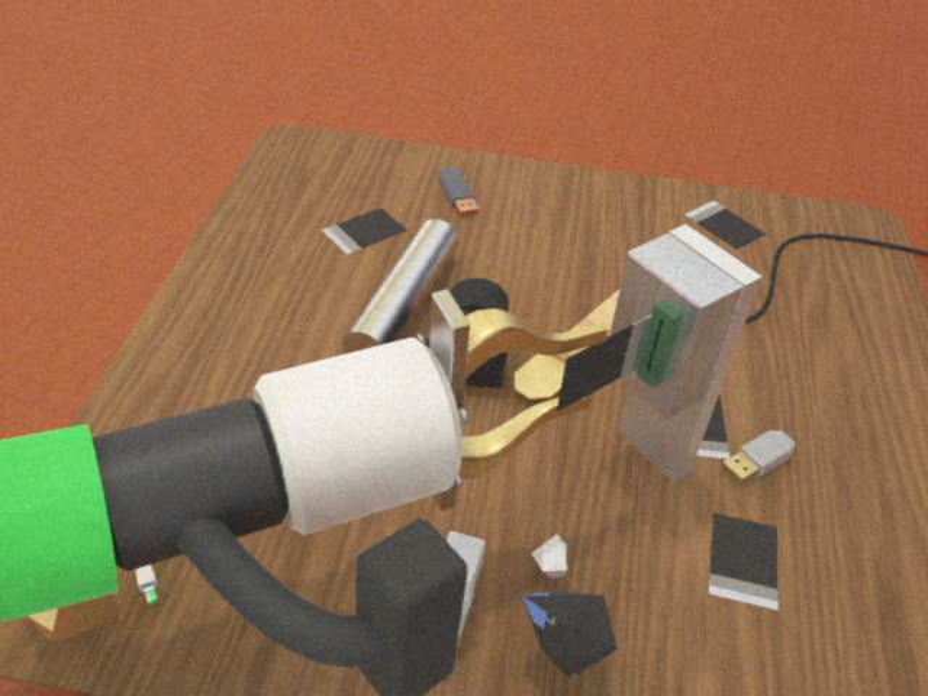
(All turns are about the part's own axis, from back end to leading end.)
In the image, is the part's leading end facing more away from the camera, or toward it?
Away
